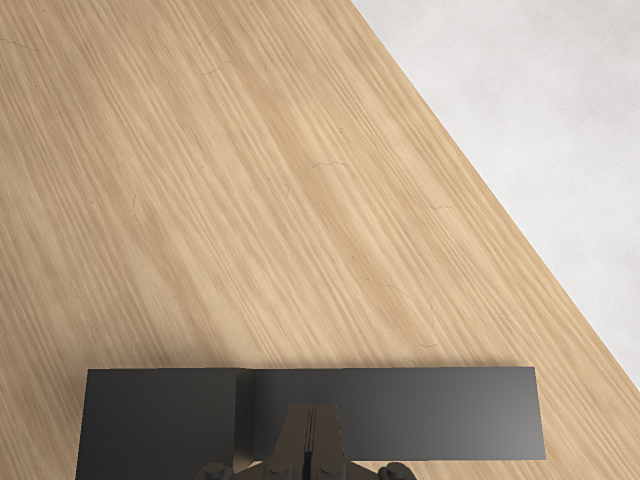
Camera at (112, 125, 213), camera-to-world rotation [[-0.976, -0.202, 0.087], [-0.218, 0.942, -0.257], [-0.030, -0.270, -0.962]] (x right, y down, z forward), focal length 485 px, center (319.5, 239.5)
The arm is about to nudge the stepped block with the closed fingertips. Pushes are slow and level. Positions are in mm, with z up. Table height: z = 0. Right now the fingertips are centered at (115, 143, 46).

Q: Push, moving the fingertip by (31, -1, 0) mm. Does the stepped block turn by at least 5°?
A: No.
